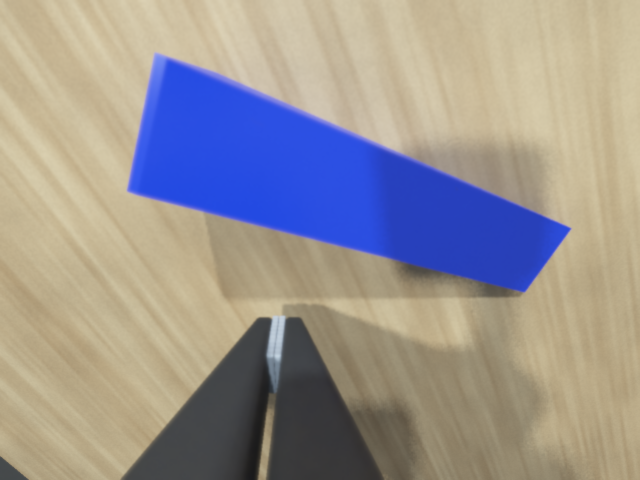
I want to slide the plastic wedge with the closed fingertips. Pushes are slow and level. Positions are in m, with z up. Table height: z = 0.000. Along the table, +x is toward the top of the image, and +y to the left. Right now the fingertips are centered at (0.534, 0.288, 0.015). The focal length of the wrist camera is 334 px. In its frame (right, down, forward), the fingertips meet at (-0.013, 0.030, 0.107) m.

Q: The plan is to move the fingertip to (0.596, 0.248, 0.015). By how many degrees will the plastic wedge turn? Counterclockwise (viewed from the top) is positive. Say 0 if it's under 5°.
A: 29

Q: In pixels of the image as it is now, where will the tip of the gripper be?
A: (425, 130)

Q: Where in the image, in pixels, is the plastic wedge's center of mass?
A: (342, 183)
